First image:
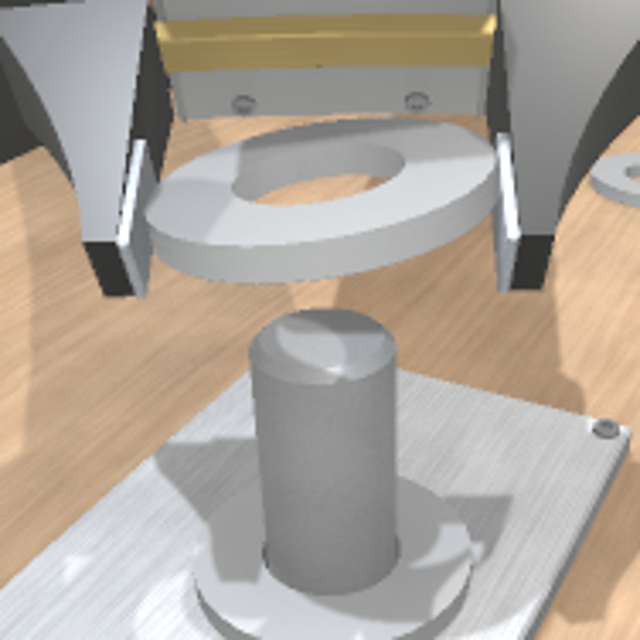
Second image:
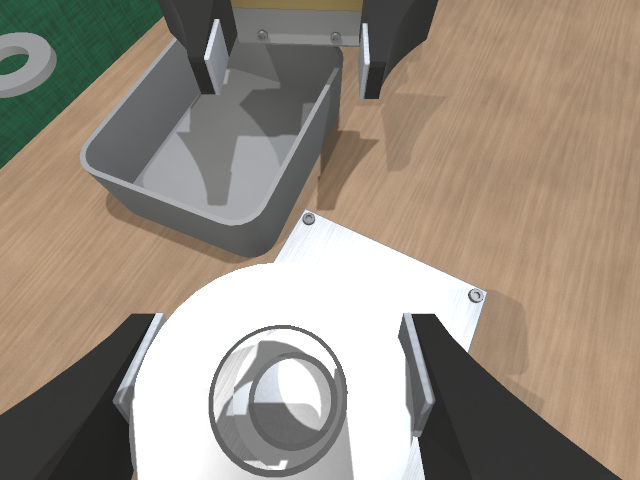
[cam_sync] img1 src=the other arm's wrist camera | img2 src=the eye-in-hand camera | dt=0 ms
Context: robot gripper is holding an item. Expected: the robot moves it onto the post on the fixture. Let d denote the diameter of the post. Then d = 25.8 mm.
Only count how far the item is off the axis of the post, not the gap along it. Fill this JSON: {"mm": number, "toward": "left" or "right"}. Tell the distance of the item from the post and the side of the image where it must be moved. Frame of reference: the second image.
{"mm": 1, "toward": "right"}
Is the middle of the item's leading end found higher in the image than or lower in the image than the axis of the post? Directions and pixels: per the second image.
Higher
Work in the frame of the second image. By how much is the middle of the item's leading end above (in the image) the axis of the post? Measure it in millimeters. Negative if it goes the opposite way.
+2
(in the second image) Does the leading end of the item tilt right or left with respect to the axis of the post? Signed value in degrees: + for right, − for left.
-6.9
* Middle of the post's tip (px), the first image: (321, 336)
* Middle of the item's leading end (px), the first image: (323, 206)
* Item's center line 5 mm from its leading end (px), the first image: (319, 177)
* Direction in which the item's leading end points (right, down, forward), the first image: [0.11, 0.82, 0.56]
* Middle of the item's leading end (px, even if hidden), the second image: (279, 394)
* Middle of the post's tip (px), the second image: (292, 399)
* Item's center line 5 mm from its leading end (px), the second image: (279, 394)
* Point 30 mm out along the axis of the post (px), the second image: (282, 405)
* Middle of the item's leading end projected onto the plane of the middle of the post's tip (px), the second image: (288, 391)
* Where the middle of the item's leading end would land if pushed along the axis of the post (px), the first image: (328, 341)
